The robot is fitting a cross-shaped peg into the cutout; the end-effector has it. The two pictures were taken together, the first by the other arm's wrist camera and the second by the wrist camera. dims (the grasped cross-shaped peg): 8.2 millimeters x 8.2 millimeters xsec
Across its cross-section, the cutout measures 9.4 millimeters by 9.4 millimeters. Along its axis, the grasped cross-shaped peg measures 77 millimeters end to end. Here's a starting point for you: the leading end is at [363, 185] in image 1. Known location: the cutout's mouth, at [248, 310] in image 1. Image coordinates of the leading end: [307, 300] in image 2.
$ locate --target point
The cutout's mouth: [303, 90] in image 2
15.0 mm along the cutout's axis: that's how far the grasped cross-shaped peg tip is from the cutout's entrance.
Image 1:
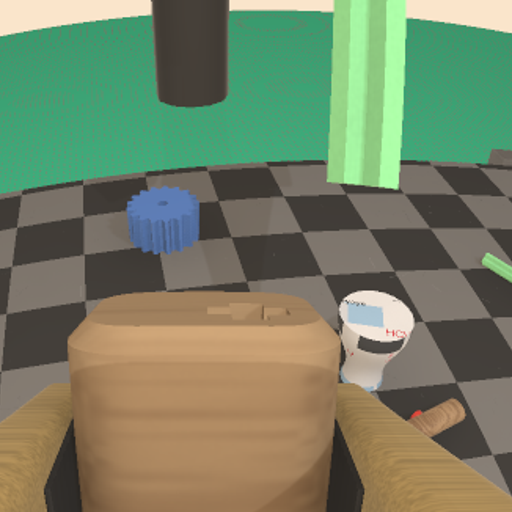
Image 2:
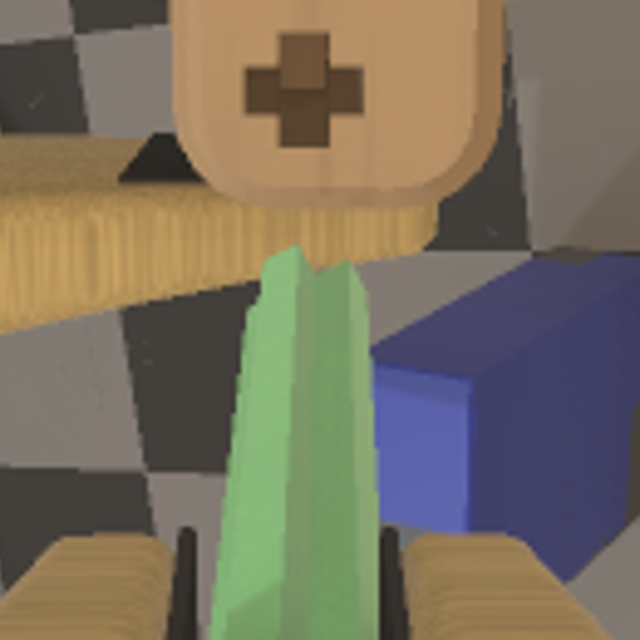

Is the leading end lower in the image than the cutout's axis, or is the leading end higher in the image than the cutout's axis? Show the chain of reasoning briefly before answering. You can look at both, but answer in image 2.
Leading end at [307, 300], cutout at [303, 90]
Gap along the axis ≈ 15.0 mm
Pushed straight in, it lands at [306, 244]
Its miss has a component of 154.3 px toward the bottom of the picture
Scale that way ≈ 12.16 px/mm
Offset = 154.3 / 12.16 = 12.7 mm
Answer: lower
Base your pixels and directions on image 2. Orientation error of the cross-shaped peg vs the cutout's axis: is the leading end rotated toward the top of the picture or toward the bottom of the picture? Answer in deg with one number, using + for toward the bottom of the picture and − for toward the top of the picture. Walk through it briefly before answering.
Leading end at [307, 300]
50 mm back along its center line: [296, 627]
If it were straight, that would be at [310, 605]
The difference has a component of 21.8 px toward the bottom of the picture
At about 18.19 px/mm, that's 21.8 / 18.19 = 1.2 mm
Its rear end leans asin(1.2 / 50) = 1° that way, so its leading end points toward the top of the picture
Answer: -1
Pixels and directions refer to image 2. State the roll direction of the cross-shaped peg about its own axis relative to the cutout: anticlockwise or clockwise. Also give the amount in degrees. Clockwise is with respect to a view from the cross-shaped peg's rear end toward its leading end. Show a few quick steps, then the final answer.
Across its leading end, its midline runs from [257, 324] to [357, 276]
Matched to the cutout, that would run from [250, 299] to [363, 300]
So it's rolled about 27° anticlockwise
Answer: 27° anticlockwise
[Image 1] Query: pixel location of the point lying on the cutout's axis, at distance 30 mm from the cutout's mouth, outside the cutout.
[251, 49]
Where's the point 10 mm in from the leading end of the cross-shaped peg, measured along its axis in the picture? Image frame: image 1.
[367, 99]
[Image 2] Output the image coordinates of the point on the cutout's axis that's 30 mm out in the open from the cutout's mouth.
[304, 180]
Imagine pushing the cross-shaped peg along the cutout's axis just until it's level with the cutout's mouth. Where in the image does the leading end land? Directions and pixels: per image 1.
[356, 313]
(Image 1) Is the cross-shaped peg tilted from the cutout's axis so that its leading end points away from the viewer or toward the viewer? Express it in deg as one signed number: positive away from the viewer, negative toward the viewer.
+1
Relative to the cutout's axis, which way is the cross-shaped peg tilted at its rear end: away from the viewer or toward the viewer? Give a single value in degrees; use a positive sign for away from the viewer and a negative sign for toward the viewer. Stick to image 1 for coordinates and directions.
-1
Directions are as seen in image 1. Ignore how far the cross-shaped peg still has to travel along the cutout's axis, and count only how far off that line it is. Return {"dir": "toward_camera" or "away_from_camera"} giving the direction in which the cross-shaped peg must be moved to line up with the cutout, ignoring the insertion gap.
{"dir": "toward_camera"}
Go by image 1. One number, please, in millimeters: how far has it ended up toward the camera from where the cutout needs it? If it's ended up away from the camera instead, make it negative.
-2.3 mm
